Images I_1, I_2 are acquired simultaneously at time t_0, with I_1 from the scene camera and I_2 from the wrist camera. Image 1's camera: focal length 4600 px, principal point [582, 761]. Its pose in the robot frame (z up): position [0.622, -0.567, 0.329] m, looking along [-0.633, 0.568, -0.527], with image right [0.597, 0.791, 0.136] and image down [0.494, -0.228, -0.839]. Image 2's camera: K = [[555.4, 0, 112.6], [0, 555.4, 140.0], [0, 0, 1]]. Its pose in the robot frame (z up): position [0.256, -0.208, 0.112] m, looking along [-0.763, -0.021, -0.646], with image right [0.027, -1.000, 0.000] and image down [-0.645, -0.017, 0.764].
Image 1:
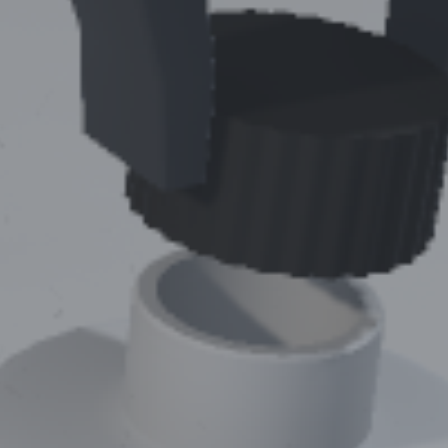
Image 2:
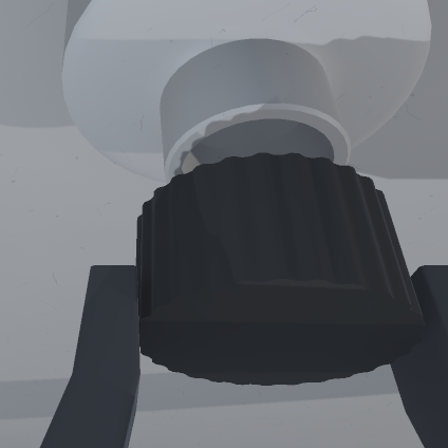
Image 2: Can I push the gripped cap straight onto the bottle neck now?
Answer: No. Swing the gripped cap's rear end 3 deg to the right, pivoting on its leading end. Move the gripped cap 2 mm to the right. Then push it straight on.
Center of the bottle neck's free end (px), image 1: [259, 297]
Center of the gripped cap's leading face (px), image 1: [279, 210]
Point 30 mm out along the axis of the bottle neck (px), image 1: [282, 93]
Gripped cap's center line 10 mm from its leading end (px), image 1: [290, 141]
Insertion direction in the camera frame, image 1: [-0.14, 0.84, 0.53]
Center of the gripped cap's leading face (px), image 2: [257, 228]
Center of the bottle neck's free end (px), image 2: [256, 169]
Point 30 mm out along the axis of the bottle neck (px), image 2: [288, 326]
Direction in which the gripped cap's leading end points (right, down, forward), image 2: [0.05, -0.76, 0.64]
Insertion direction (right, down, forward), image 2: [0.00, -0.76, 0.65]
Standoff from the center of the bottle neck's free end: 13 mm
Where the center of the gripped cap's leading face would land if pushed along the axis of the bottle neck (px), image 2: [246, 169]
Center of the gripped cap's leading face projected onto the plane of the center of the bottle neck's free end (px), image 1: [270, 294]
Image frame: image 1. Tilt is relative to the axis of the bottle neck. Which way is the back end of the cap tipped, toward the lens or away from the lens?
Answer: Away from the lens
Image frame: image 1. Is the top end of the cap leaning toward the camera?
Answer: No
